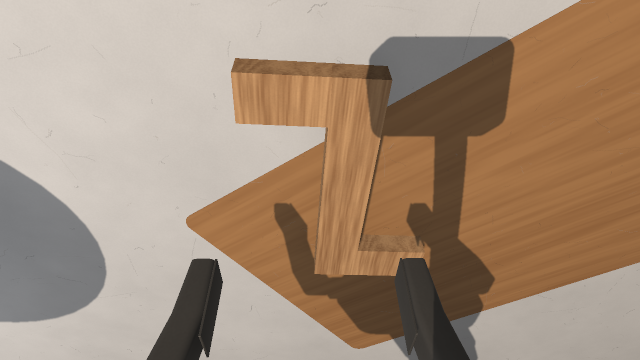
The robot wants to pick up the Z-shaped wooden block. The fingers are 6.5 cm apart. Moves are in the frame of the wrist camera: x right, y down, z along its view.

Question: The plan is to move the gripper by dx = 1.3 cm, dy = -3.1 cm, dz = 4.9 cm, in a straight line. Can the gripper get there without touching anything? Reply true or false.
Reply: true

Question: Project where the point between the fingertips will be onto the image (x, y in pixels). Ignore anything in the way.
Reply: [339, 184]
